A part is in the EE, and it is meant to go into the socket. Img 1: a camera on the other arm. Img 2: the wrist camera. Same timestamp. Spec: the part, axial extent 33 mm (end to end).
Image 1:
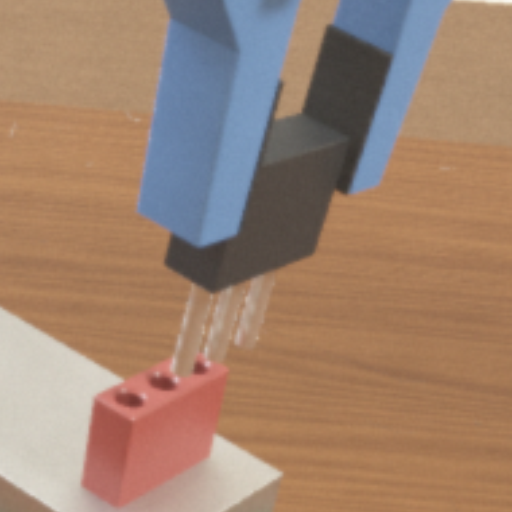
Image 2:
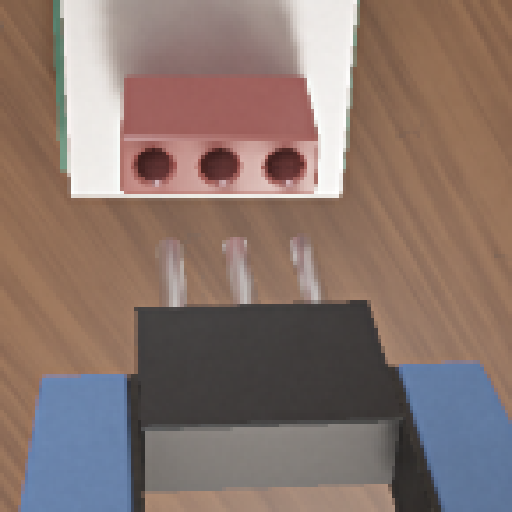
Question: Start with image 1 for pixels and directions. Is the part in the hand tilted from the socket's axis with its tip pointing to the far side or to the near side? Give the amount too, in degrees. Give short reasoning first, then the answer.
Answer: If it were straight, the part would be seen about 61° from end-on
It's seen about 62° from end-on
Its back end leans 62 - 61 = 1° to the far side, so its tip points to the near side
Answer: 1 degree to the near side

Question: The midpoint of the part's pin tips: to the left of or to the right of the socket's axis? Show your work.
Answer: Tip at (213, 357), socket at (163, 381)
Gap along the axis ≈ 6.9 mm
Pushed straight in, it lands at (205, 397)
Its miss has a component of 44.2 px right
Scale that way ≈ 6.47 px/mm
Offset = 44.2 / 6.47 = 6.8 mm
Answer: right

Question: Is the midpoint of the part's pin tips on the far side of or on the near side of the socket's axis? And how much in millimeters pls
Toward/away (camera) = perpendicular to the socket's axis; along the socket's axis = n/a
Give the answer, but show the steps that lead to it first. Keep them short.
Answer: Image 1: tip at (213, 357), socket at (163, 381)
Image 2: tip at (235, 246), socket at (219, 167)
Let g be the gap along the axis, d the offset away from image 1's camera, and s the offset to the right in image 1
s ≈ 6.8 mm
In image 1 it looks 4.8 mm out along the axis: 0.86 g + 0.5 d - 0.01 s = 4.8
In image 2 it looks 1.2 mm across the axis (right is positive): 0.88 d + 0.47 s = 1.2
Solving: g = 7.0 mm, d = -2.3 mm
Answer: 2.3 mm to the near side

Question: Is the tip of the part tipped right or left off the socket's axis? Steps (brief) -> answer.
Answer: Tip at (213, 357)
30 mm back along its center line: (268, 162)
If it were straight, that would be at (255, 161)
The difference has a component of 13.4 px right
At about 7.36 px/mm, that's 13.4 / 7.36 = 1.8 mm
Its back end leans asin(1.8 / 30) = 3° that way, so its tip points left
Answer: left
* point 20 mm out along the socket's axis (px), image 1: (185, 260)
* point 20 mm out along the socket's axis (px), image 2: (226, 264)
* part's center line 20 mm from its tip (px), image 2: (254, 362)
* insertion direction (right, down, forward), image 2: [0.01, -0.49, 0.87]
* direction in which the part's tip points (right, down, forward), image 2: [-0.05, -0.52, 0.85]
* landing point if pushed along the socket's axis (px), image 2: (232, 214)
